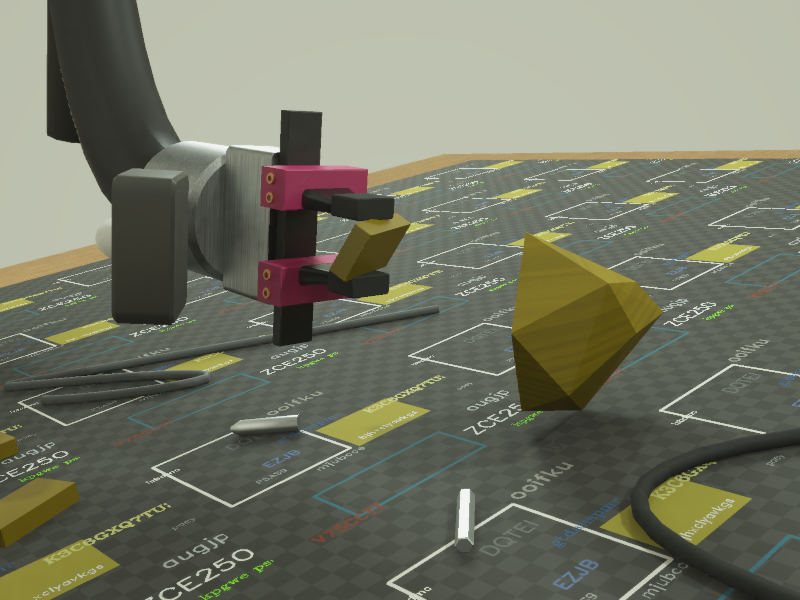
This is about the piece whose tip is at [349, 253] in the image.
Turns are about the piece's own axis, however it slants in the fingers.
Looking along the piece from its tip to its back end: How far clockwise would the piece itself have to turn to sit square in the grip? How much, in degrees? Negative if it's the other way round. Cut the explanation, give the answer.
-28
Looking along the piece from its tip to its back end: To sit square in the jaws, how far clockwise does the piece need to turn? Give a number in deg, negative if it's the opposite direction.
-28
